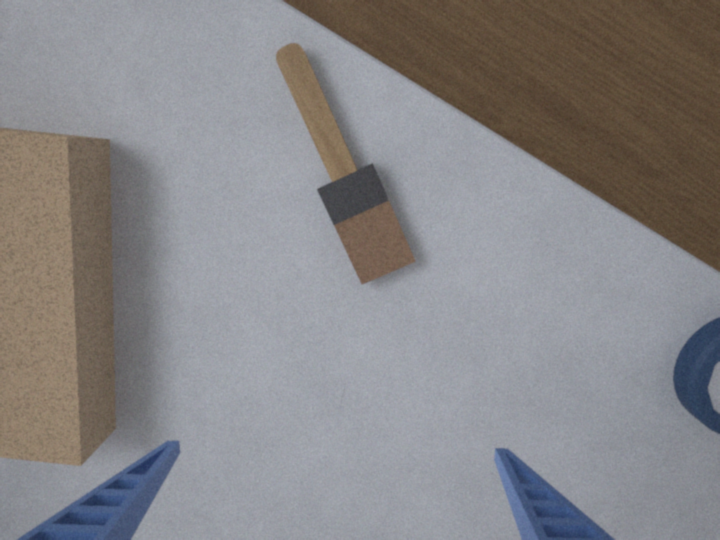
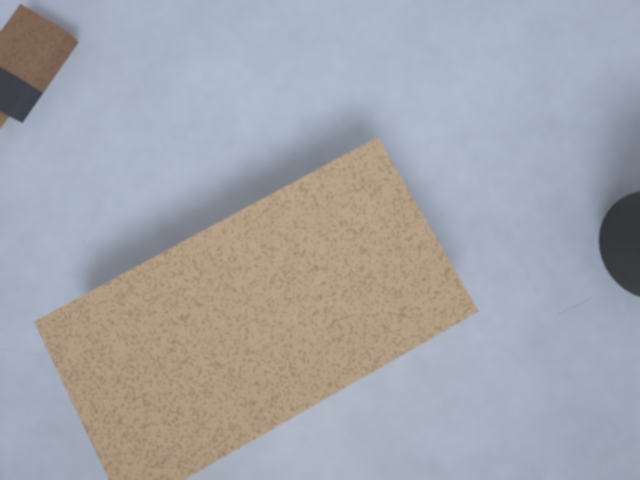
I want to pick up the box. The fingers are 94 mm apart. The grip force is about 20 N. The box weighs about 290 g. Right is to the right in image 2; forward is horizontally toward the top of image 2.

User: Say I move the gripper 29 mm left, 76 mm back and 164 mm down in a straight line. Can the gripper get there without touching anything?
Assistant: Yes.
